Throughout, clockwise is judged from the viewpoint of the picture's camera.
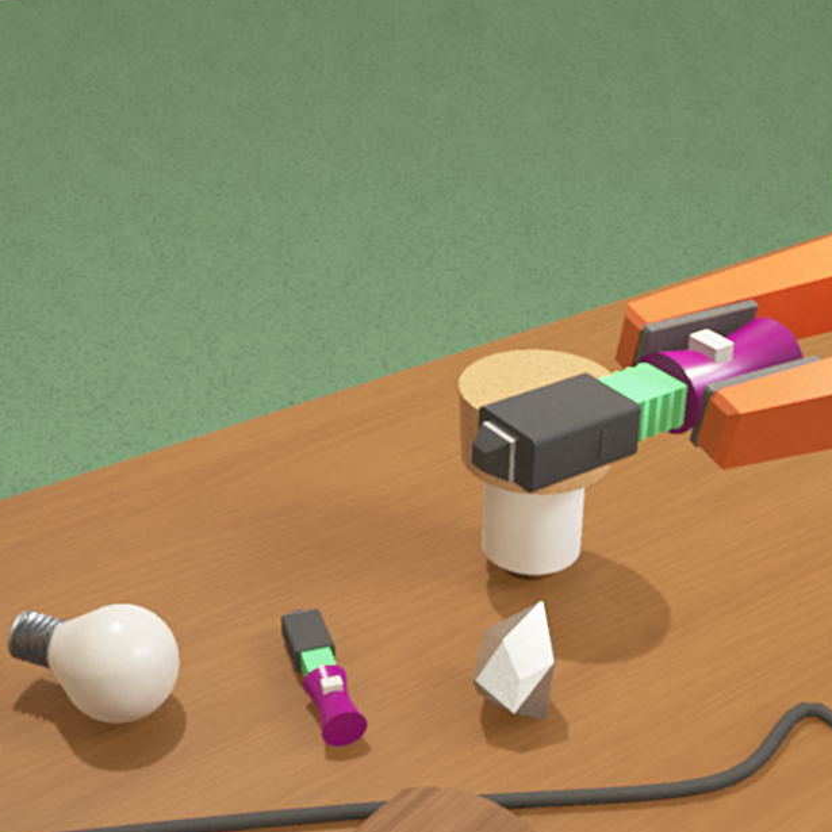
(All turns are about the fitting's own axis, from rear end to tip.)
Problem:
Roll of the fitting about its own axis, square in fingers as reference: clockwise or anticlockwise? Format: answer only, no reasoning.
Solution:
anticlockwise

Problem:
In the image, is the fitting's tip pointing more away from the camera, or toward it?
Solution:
toward
